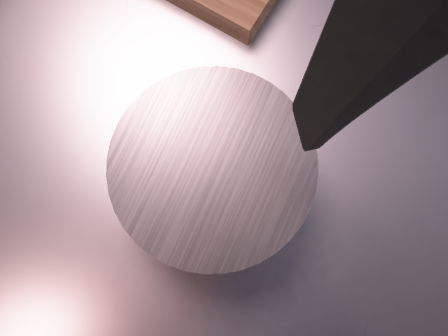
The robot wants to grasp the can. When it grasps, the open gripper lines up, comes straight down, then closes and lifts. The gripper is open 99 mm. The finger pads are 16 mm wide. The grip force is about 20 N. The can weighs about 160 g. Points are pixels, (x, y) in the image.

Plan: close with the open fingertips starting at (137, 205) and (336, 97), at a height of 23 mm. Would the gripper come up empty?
Yes.
